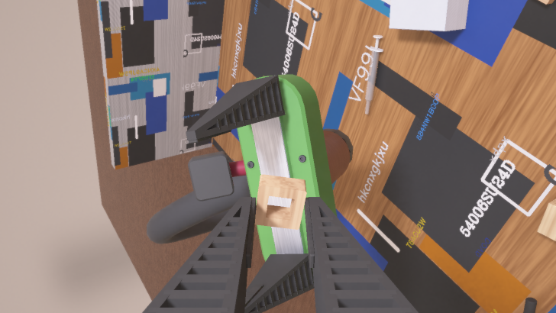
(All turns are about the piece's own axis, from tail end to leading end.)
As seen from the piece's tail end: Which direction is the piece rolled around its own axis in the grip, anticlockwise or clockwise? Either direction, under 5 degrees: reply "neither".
clockwise

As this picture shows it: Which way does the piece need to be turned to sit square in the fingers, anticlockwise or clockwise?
anticlockwise

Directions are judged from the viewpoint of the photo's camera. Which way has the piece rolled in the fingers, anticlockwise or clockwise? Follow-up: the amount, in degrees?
clockwise, 8 degrees
